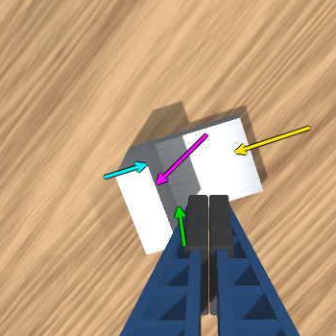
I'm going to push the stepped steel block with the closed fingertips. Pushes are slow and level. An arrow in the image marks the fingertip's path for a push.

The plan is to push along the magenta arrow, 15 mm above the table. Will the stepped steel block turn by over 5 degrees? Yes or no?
Yes
